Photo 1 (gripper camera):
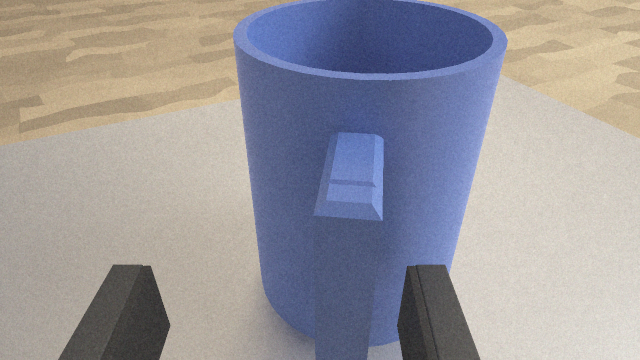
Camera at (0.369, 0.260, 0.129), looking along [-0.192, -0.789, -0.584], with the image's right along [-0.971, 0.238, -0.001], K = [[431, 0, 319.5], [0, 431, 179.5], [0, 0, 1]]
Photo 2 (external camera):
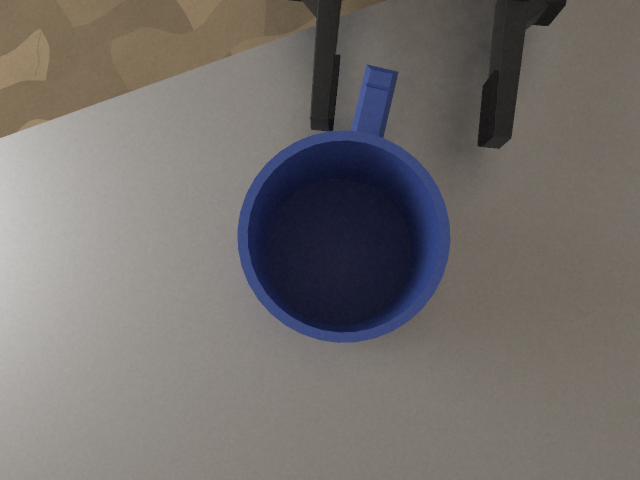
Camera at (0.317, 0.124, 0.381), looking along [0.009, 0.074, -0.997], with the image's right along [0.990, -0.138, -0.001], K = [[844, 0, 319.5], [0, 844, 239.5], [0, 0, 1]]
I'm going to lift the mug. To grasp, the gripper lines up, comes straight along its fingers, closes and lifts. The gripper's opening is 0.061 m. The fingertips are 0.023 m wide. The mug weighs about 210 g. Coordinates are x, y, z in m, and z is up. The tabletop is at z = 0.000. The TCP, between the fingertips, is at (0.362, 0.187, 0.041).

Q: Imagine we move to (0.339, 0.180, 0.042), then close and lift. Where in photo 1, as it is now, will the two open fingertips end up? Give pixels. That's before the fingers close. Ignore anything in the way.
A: (247, 257) and (468, 257)

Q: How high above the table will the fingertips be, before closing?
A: 0.042 m

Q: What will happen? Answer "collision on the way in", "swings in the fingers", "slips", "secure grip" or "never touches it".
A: secure grip
